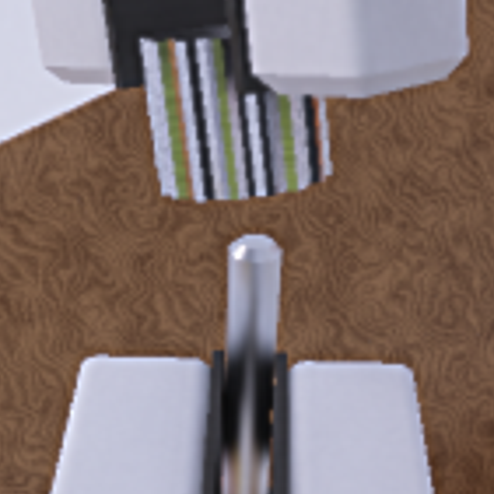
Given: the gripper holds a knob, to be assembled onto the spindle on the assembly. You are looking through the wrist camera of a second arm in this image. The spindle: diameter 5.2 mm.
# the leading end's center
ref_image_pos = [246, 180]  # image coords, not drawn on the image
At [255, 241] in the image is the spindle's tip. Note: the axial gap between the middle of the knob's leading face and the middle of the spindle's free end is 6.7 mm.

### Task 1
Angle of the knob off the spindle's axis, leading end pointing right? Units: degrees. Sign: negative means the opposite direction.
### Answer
9
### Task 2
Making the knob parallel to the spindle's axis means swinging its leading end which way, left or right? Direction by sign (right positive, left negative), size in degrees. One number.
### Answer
-9
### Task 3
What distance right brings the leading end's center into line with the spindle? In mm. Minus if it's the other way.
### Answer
1
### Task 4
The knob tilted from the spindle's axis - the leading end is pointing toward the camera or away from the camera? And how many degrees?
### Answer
Toward, 11°
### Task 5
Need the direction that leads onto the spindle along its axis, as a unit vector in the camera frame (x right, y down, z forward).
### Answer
[-0.09, 0.87, 0.49]
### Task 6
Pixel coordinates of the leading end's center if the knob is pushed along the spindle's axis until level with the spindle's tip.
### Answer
[243, 245]
